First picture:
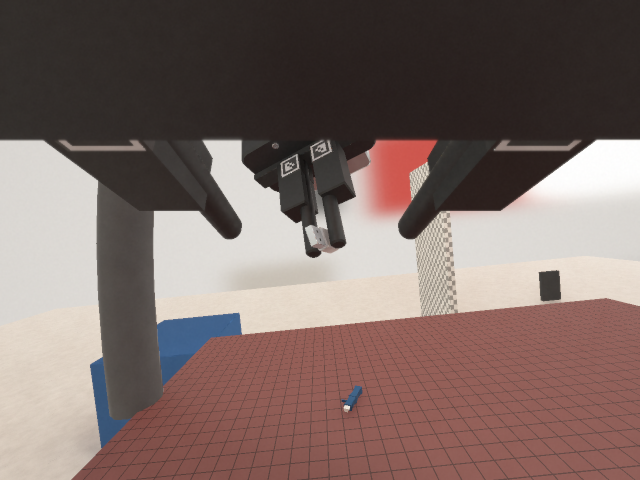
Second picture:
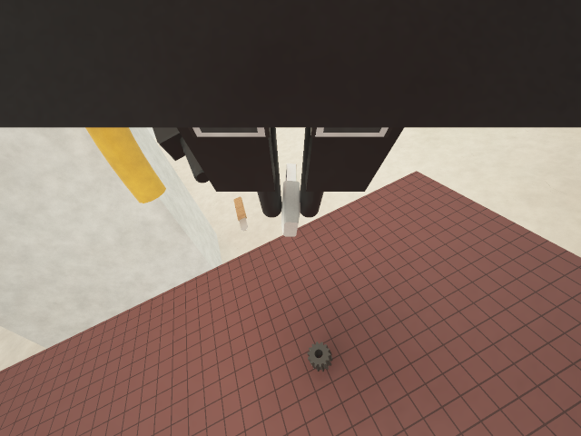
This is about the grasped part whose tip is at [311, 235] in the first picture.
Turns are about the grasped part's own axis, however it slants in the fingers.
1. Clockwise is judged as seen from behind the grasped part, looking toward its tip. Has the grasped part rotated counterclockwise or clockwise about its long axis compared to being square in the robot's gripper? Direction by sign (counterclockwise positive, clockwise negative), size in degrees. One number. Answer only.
-5
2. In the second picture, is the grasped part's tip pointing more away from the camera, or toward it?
away
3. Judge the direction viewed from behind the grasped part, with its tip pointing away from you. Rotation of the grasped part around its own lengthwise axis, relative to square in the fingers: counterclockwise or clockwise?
clockwise
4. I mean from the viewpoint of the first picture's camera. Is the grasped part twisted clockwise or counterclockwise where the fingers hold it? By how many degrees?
counterclockwise, 5 degrees
